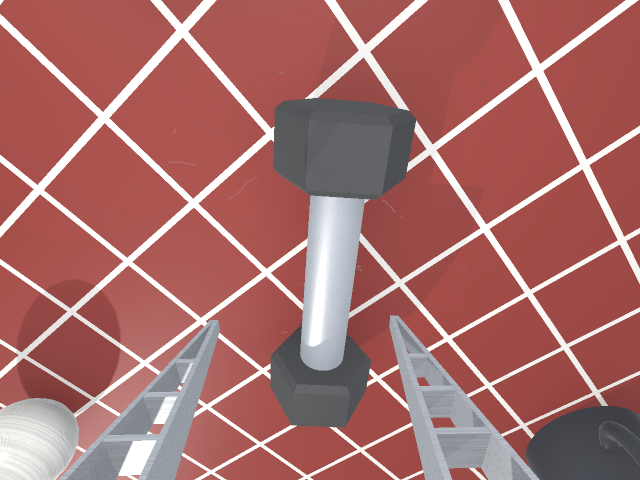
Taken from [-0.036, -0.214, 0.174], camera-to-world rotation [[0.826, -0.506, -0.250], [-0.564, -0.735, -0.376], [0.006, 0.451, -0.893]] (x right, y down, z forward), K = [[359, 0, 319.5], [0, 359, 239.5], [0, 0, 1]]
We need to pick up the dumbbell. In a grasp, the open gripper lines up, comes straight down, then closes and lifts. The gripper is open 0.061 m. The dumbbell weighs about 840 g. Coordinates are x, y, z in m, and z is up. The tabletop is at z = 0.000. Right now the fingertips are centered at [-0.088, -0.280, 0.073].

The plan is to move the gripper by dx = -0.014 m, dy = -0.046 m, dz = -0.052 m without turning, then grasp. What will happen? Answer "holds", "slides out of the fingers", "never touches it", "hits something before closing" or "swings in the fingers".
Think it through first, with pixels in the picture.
Open fingertips: [279, 326] and [391, 323]
Their height above the table: 0.020 m
Way in: clear.
The fingers overlap it by 0.016 m from their tips.
Width at the pads: 0.024 m
Once gripped, the pads press on it head-on.
Weight: about 840 g
Center of mass: [329, 278], 0.034 m horizontally from the middle of where it's gripped
That's more twist than the pads can resist.
Answer: swings in the fingers

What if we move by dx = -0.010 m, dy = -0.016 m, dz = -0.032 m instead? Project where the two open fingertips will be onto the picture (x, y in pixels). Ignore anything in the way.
[242, 311] and [375, 308]

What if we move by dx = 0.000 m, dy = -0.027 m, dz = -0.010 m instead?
[268, 350] and [417, 346]

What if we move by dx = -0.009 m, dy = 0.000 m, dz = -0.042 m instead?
[225, 274] and [356, 271]

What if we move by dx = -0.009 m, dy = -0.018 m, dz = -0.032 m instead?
[246, 312] and [378, 309]

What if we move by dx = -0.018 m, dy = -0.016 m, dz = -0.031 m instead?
[230, 319] and [361, 316]

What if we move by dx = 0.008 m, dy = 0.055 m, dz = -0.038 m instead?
[164, 161] and [320, 157]

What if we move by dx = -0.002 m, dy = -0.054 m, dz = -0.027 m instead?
[303, 361] and [429, 358]

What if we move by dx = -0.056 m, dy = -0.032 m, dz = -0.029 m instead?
[190, 376] and [312, 374]
